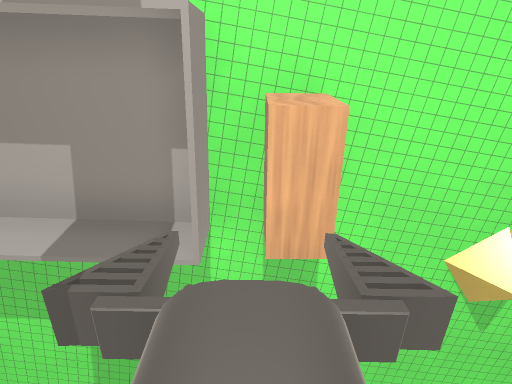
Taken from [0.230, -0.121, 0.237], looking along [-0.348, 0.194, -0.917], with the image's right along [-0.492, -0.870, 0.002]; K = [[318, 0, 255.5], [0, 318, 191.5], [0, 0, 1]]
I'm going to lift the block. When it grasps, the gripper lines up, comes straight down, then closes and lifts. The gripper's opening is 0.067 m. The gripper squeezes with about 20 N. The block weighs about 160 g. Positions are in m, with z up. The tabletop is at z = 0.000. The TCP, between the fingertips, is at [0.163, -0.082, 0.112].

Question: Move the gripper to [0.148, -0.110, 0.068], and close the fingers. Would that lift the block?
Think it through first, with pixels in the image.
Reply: Open fingertips: [250, 195] and [364, 197]
Their height above the table: 0.068 m
Way in: clear.
Between the pads: nothing. They close 0.008 m short of it.
Answer: No.
